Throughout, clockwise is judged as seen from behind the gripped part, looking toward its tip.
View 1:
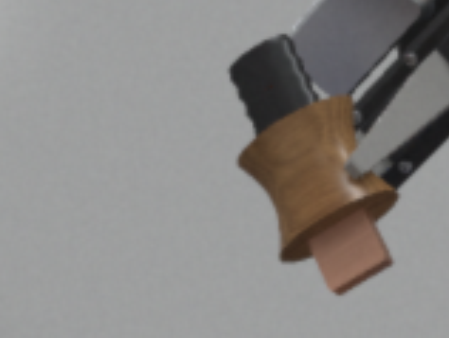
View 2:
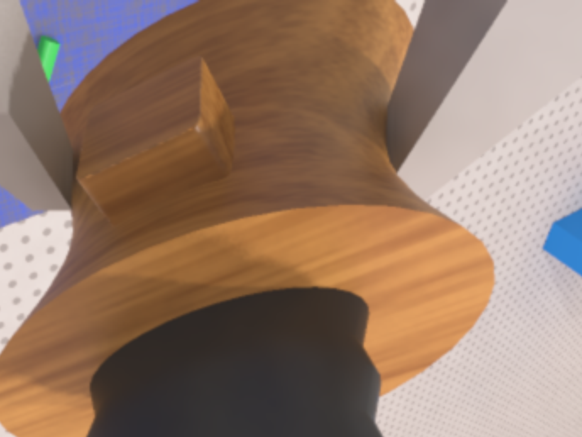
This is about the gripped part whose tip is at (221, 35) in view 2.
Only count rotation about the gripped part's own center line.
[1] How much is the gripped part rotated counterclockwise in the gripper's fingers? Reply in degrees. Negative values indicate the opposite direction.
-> 27
